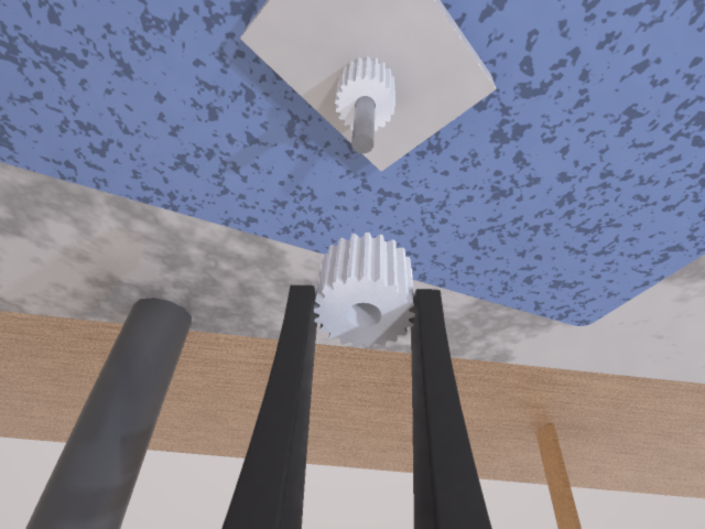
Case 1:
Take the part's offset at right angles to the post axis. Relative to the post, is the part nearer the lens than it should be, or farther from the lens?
Farther
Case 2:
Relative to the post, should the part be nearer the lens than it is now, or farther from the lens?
Nearer
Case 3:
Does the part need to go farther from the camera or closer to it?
Closer to the camera, by 1.4 mm.
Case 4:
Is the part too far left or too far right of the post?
right
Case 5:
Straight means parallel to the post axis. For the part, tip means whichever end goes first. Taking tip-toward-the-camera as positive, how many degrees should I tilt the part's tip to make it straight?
10.4 degrees
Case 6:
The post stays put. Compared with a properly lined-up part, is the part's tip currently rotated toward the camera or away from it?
The tip is rotated 10.4° away from the camera.
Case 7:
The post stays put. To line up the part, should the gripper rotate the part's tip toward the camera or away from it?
Rotate the tip 10.4° toward the camera.
